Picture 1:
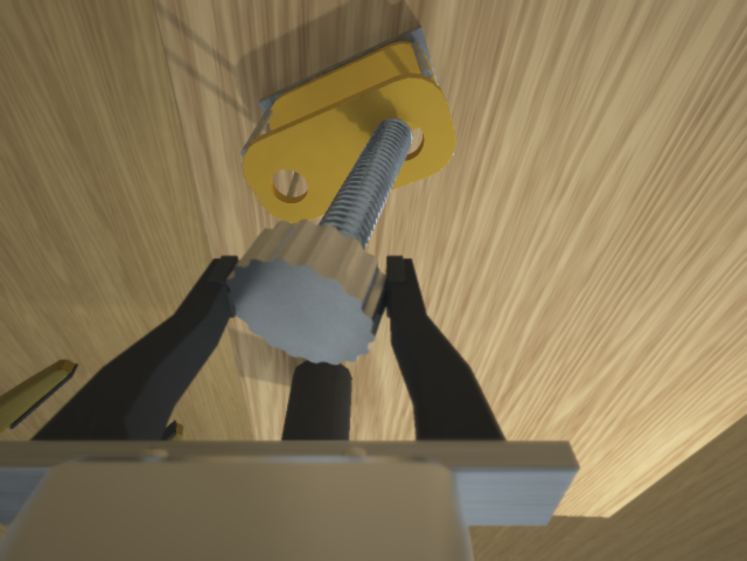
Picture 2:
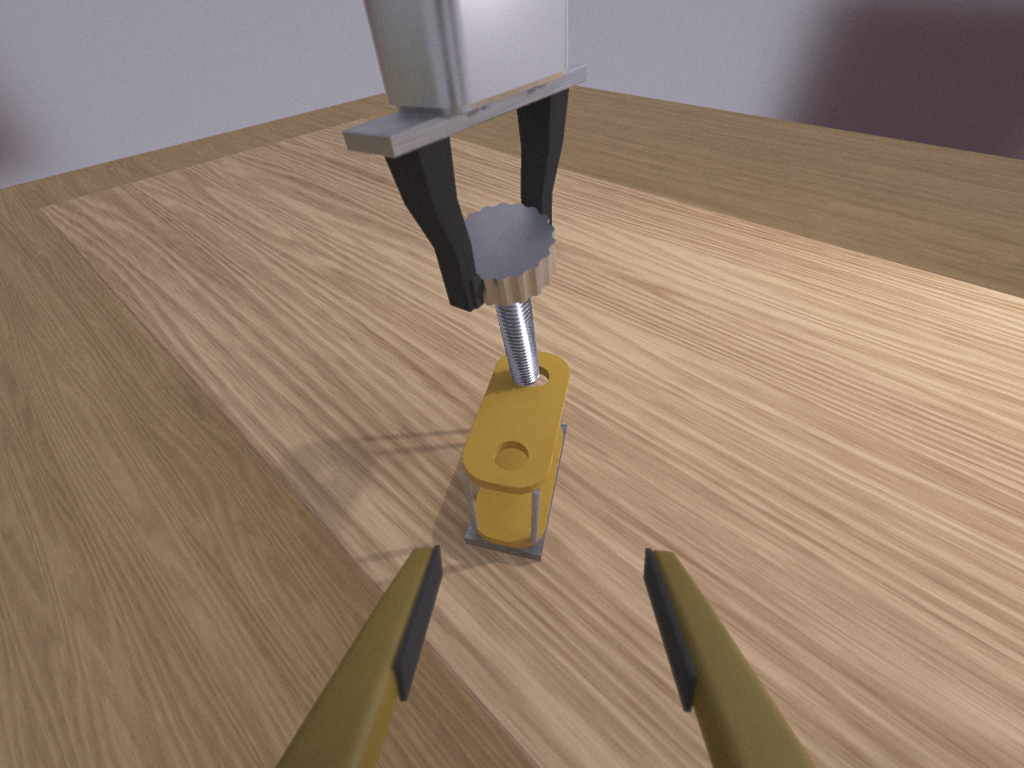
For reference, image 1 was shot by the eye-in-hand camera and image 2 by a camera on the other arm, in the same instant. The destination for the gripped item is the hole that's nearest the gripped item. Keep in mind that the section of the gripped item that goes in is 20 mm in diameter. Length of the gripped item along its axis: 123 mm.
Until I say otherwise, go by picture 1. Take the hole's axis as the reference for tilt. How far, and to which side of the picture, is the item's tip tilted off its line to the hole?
16° to the right
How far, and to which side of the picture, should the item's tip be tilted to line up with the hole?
16° to the left
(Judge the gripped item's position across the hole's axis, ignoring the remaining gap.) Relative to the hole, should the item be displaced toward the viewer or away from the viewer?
Away from the viewer
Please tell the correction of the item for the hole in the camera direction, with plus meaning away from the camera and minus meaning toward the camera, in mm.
+4.9 mm
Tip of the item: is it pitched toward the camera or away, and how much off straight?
Toward, 2°
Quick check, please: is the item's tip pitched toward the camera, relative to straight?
Yes
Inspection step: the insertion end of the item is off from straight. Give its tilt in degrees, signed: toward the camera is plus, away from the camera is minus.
2°
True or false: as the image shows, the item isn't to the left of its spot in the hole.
False
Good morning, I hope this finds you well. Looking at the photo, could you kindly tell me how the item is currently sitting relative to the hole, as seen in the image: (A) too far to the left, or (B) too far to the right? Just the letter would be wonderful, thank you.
A
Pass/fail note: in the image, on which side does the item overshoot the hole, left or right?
Left
